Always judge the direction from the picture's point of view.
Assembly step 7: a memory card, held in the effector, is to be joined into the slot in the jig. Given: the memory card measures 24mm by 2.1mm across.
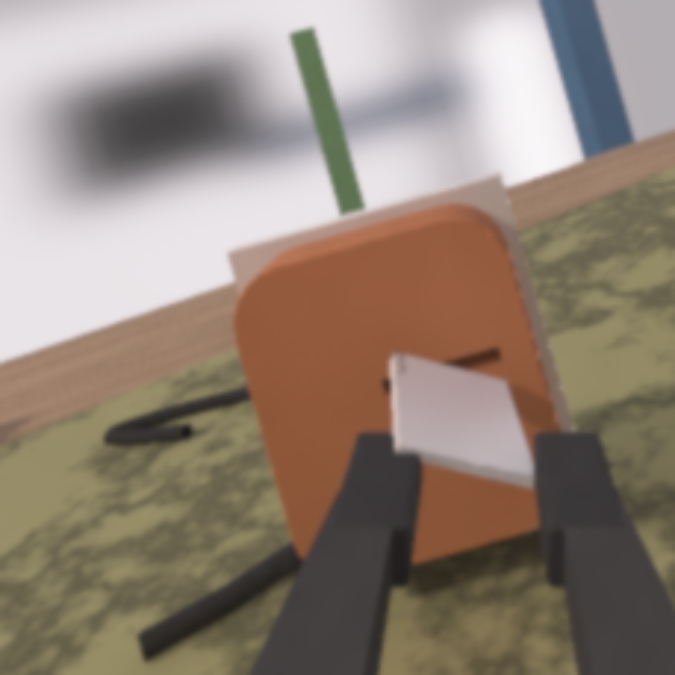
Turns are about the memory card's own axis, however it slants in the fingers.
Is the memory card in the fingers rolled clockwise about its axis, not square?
Yes
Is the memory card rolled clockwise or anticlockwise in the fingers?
Clockwise
